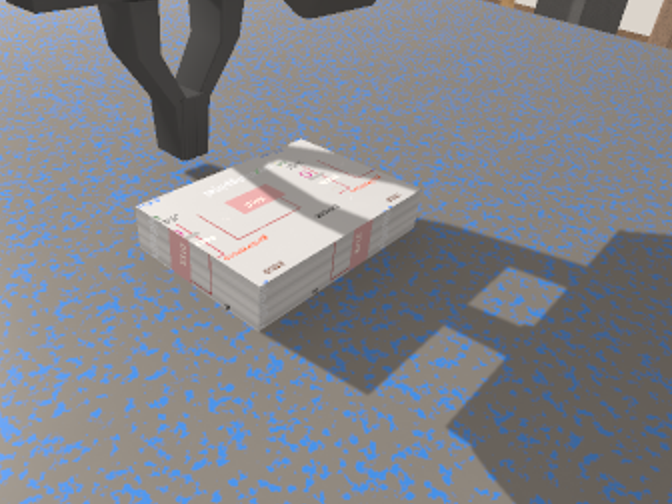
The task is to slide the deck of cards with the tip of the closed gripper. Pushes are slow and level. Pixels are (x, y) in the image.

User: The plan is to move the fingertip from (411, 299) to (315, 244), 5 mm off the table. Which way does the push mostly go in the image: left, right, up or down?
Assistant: left

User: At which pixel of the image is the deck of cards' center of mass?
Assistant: (283, 217)

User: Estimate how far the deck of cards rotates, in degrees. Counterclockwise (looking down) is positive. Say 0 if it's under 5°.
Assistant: 0
